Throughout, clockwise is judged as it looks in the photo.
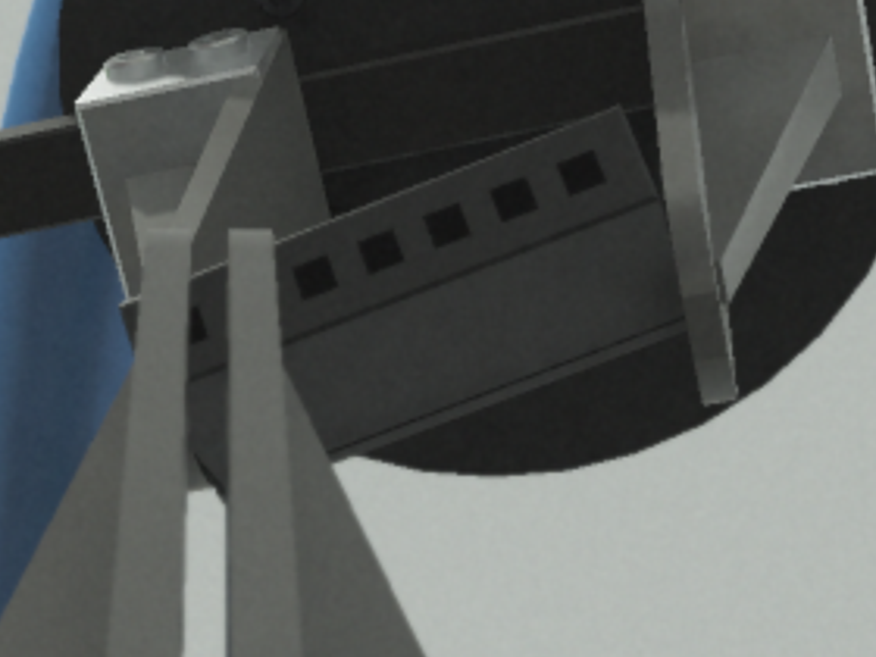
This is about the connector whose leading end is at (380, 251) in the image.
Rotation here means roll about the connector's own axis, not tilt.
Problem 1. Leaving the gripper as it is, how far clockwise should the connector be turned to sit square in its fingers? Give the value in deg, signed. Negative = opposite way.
+12
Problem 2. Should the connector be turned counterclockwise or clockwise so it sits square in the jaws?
Clockwise
